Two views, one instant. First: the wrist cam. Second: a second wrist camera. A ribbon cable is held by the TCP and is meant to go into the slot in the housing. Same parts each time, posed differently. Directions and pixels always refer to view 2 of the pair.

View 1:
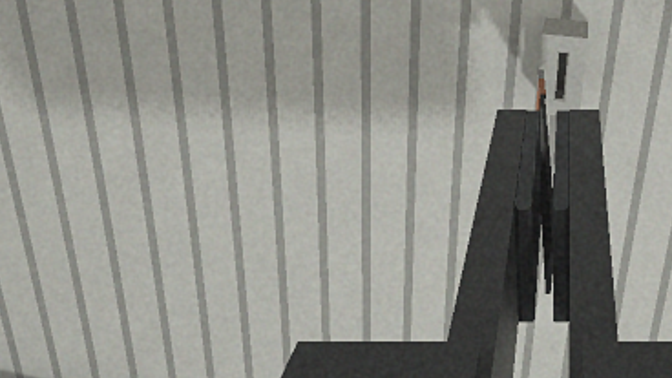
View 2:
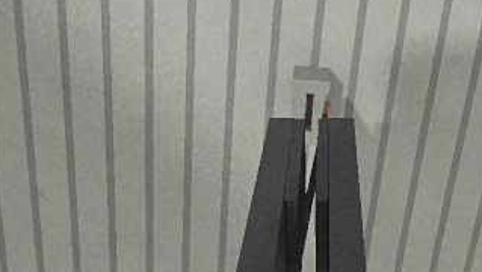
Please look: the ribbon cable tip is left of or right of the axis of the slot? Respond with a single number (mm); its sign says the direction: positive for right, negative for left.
4
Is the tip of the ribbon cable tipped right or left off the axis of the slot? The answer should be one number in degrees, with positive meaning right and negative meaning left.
6
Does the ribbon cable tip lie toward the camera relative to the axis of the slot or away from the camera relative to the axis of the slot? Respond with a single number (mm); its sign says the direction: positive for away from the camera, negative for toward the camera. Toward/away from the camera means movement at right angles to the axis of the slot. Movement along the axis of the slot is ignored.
-1
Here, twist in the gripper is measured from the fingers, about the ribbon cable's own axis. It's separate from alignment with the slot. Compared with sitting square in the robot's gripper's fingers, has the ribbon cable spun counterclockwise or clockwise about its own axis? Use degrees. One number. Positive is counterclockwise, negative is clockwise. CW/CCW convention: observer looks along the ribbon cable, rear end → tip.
-6
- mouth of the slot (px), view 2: [309, 113]
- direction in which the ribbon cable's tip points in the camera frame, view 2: [0.07, -0.40, 0.91]
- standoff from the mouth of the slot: 3 mm

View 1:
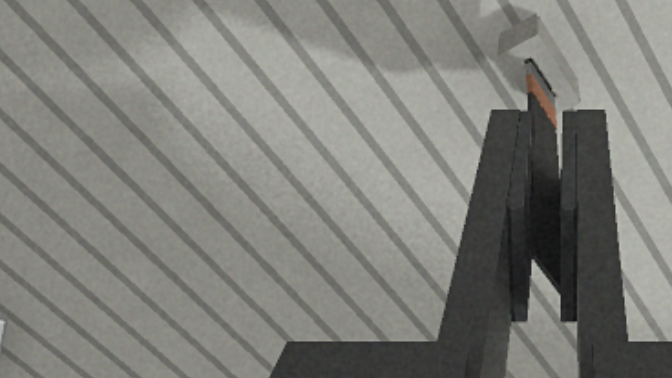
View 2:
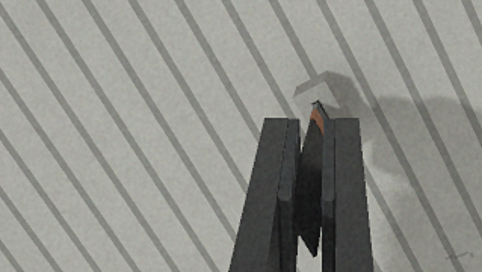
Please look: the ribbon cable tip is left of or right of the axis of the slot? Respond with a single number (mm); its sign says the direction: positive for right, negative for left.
0
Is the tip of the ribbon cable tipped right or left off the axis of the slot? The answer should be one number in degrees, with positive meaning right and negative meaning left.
0
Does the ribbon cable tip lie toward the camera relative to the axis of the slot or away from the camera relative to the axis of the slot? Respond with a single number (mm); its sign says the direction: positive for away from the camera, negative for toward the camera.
0
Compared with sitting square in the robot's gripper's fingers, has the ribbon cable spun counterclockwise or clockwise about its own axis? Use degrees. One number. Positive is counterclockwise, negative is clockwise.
29
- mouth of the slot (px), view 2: [325, 119]
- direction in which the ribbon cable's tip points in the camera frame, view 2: [0.06, -0.34, 0.94]
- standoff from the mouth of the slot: 0 mm

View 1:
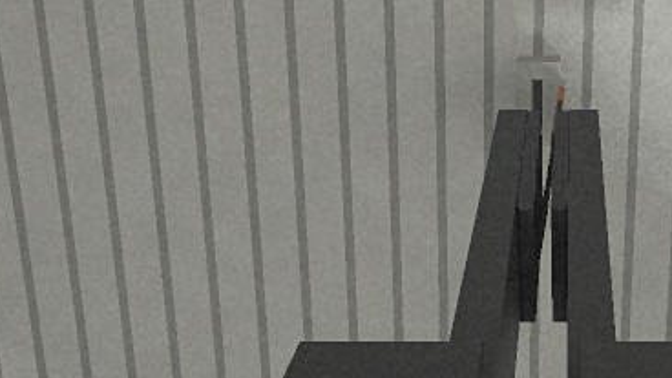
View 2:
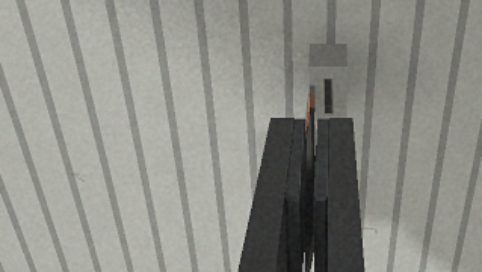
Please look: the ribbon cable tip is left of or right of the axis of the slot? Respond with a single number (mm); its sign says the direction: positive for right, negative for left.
-4
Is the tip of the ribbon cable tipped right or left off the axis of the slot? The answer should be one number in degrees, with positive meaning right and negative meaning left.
-2
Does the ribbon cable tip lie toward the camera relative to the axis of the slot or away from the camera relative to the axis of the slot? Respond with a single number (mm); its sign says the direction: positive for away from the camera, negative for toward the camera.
1
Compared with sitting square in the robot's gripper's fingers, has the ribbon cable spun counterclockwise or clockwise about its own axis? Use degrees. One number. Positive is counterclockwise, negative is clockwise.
-9
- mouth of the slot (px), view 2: [328, 97]
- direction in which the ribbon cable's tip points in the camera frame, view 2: [-0.03, -0.47, 0.88]
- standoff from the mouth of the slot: 1 mm

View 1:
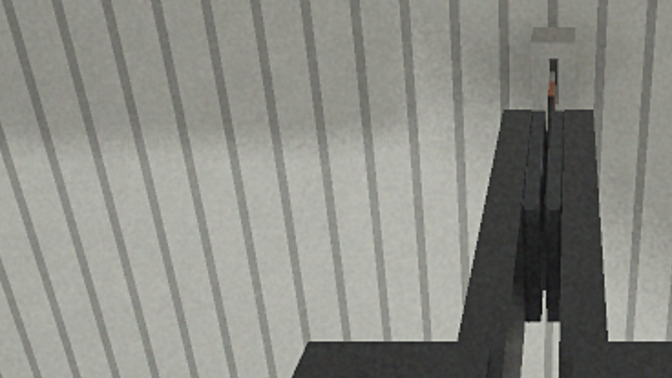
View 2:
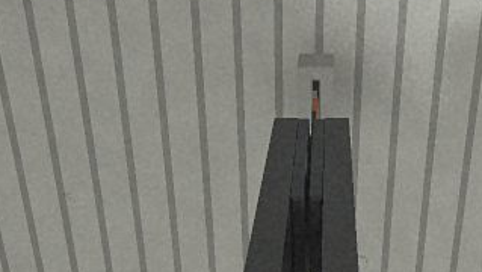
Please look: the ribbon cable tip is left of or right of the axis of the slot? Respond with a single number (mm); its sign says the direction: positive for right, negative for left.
0
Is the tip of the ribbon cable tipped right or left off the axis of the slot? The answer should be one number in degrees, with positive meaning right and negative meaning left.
0
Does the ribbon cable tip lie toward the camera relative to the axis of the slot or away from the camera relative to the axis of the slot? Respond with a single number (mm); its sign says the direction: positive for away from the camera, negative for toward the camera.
0
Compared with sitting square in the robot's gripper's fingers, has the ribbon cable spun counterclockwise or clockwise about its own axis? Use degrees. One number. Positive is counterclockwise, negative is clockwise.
0
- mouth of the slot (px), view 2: [315, 99]
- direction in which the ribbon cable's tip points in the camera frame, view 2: [0.00, -0.43, 0.90]
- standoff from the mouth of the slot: 5 mm

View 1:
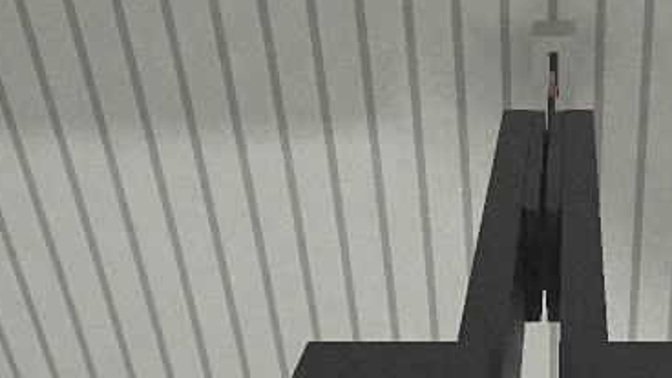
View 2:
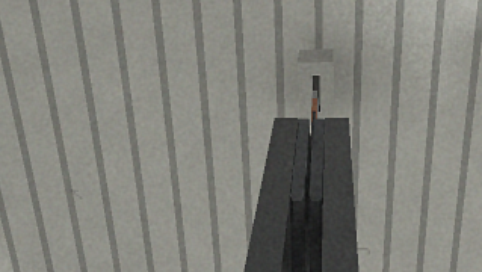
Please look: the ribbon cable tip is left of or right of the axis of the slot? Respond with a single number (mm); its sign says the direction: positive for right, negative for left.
0
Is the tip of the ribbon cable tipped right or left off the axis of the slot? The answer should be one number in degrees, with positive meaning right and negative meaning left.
0
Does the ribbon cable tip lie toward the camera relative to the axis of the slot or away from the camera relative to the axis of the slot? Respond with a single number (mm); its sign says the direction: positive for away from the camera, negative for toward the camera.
0
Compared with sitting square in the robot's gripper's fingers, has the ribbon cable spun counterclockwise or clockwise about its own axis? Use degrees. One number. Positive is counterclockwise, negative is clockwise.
0
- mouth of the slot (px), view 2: [316, 94]
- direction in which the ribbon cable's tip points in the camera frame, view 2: [0.00, -0.43, 0.90]
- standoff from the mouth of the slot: 8 mm
